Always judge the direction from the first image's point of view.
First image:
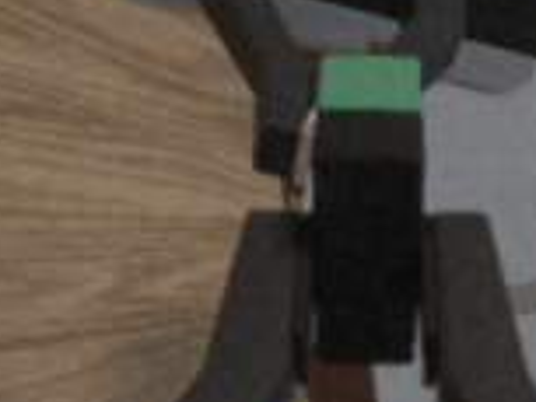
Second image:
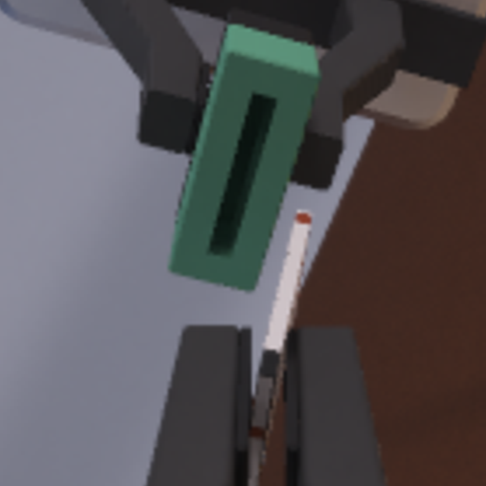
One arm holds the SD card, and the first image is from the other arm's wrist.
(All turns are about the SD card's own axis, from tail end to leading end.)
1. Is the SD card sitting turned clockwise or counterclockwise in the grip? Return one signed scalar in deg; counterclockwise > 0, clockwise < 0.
6
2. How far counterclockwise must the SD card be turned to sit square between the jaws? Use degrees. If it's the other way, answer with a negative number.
-6
